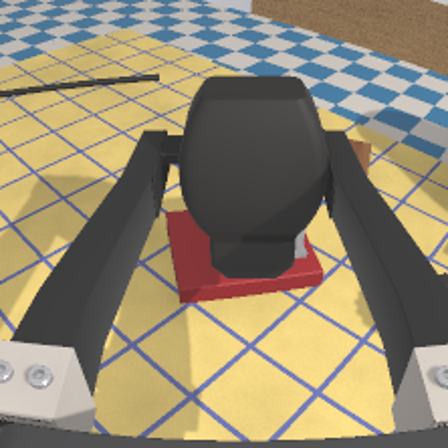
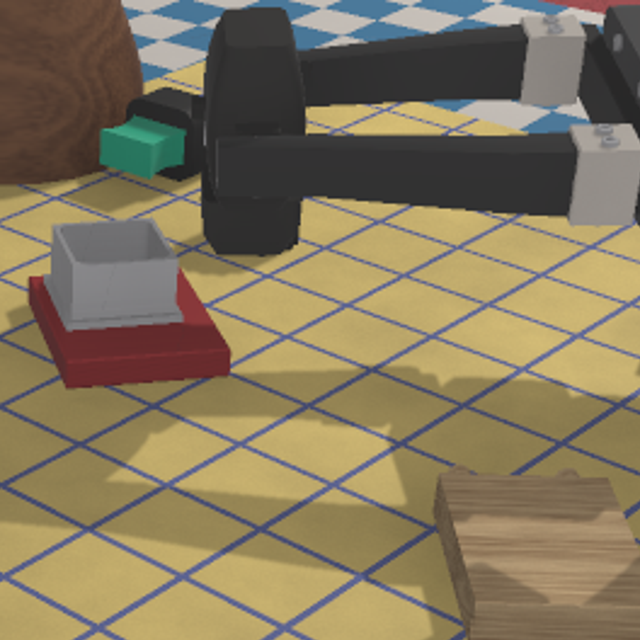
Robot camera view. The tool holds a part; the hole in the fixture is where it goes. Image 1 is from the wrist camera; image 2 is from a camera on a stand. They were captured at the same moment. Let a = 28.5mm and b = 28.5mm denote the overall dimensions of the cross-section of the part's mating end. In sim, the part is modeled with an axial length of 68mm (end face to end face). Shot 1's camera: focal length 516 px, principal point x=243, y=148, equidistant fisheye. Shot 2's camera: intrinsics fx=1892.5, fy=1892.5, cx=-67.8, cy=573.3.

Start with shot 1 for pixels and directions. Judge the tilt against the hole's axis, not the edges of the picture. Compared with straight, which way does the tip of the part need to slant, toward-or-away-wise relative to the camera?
Away from the camera
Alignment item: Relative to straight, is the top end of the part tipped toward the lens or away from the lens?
The top end is tipped 2° away from the lens.
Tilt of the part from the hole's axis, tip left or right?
Right
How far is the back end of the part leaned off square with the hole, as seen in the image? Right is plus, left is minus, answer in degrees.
-4°
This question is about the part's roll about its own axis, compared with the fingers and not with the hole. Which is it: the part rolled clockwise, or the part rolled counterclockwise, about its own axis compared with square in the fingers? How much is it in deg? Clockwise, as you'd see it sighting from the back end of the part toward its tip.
0°
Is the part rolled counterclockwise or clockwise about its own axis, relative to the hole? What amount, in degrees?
13° clockwise
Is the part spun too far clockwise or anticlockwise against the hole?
clockwise
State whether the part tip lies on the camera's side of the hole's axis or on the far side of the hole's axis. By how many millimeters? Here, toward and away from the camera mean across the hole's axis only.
41.3 mm to the camera's side
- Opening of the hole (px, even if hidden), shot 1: x=259, y=199
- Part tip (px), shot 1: x=251, y=259
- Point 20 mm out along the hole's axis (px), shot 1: x=263, y=160
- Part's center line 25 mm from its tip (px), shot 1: x=252, y=204
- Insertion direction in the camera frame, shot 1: [-0.06, 0.85, 0.53]
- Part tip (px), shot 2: x=247, y=240
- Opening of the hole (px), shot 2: x=114, y=241
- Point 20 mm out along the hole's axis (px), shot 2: x=116, y=181
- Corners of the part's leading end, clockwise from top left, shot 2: x=213, y=226, x=278, y=225, x=282, y=255, x=215, y=256
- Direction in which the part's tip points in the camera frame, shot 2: [0.06, 0.80, 0.60]
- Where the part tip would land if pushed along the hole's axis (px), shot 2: x=246, y=249
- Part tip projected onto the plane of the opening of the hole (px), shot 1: x=251, y=265
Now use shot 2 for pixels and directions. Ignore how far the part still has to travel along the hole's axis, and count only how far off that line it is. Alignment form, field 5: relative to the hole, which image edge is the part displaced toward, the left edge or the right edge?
Right edge
